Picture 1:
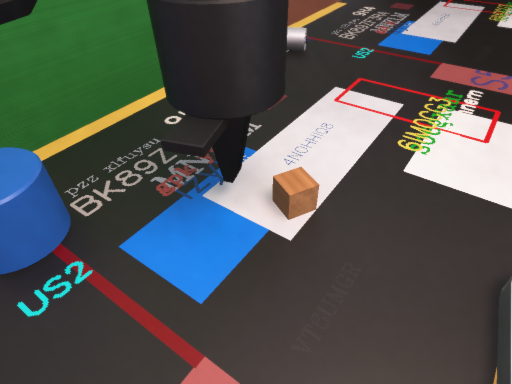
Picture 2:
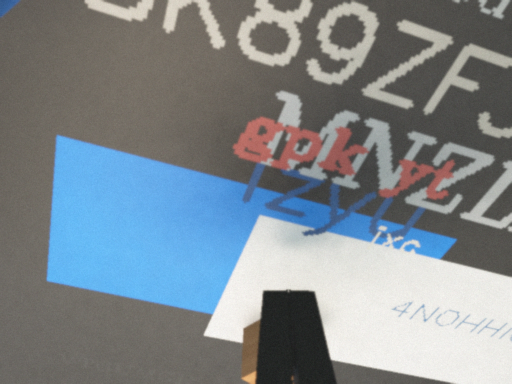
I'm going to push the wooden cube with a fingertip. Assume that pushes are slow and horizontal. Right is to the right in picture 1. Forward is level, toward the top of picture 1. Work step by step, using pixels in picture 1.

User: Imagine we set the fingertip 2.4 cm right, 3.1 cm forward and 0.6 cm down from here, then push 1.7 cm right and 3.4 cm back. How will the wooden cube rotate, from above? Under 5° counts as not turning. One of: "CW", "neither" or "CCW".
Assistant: Center of mass: (294, 192)
Path: (269, 155) to (297, 185)
Looking along the push, its line passes 0.6 cm left of the center of mass.
Pushing on the left turns it clockwise.
Answer: CW
